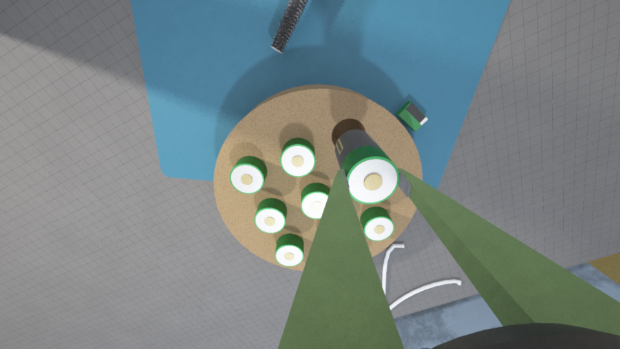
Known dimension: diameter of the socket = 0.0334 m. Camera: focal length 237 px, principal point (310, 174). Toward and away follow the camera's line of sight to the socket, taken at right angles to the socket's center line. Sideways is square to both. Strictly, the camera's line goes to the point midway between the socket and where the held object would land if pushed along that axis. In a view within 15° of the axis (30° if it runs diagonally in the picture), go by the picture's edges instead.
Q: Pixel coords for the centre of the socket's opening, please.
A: (348, 135)
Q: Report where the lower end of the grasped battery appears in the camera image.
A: (354, 148)
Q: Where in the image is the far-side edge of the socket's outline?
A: (356, 149)
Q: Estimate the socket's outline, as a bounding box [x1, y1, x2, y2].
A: [331, 118, 365, 151]
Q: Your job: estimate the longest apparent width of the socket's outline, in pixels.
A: 35 px
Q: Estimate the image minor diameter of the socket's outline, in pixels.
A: 32 px
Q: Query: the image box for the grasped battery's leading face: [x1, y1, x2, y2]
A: [334, 129, 373, 166]
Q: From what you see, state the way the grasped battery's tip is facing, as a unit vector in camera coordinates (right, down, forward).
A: [-0.02, -0.43, 0.90]
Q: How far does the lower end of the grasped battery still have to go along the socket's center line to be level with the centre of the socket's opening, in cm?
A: Hard to tell from this far: roughly 2.30 to 4.80 cm. A closer look would help.
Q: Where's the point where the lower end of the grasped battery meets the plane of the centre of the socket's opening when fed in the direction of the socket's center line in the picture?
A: (347, 136)
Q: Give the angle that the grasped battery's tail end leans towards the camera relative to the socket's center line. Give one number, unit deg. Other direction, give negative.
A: 0
